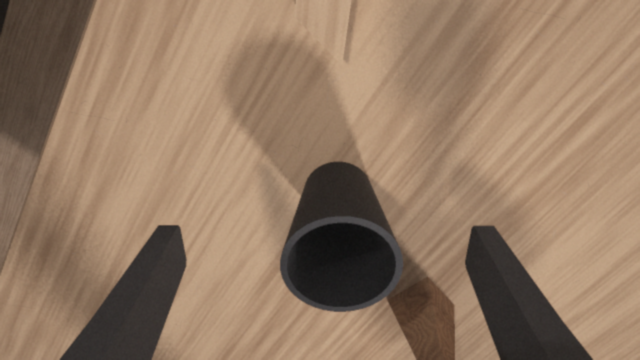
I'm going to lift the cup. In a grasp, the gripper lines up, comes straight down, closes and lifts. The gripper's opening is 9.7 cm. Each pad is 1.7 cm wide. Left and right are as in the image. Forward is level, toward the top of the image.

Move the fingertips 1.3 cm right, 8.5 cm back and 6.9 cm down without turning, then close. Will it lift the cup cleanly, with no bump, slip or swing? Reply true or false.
false

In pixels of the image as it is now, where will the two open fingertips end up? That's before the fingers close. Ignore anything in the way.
(262, 287) and (432, 288)
